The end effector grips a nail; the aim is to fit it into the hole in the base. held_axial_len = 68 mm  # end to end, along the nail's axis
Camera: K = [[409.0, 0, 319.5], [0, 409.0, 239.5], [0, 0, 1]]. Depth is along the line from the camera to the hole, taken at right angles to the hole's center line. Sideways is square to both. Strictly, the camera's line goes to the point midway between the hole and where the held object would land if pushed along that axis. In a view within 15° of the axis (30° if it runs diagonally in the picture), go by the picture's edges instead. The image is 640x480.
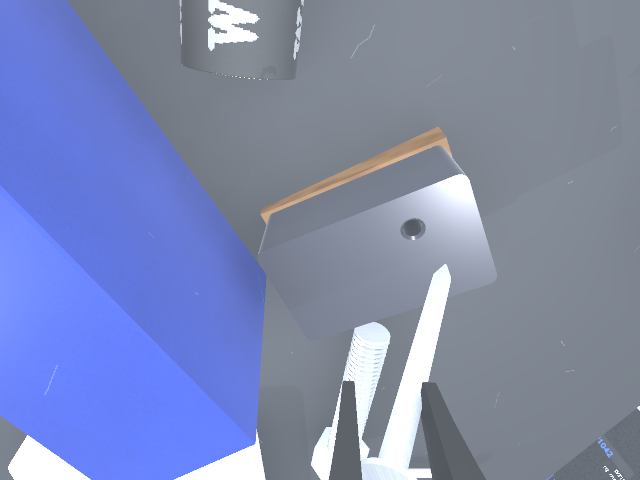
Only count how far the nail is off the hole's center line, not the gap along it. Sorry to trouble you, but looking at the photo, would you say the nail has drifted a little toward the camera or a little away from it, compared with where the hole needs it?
away
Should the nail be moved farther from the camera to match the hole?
No
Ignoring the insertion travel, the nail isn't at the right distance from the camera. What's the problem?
It's too far from the camera.
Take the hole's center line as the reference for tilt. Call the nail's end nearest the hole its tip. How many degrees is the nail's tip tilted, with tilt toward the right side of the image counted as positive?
18°
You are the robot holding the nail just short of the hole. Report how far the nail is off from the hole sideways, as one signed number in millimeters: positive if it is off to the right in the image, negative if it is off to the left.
+4.7 mm
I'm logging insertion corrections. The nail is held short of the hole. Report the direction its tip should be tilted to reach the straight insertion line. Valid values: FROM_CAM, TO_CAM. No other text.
TO_CAM
